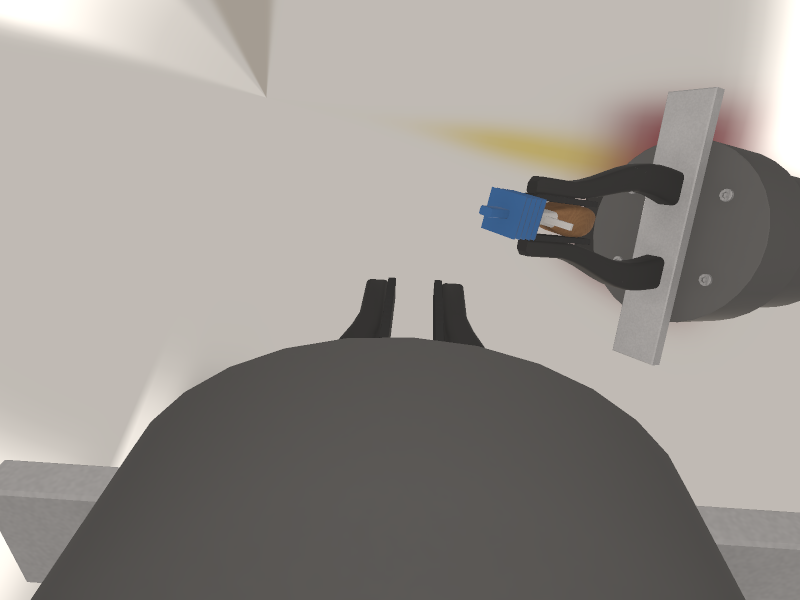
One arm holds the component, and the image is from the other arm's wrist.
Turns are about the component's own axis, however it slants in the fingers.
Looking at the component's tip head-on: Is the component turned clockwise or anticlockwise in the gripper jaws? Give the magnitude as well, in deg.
8 degrees clockwise
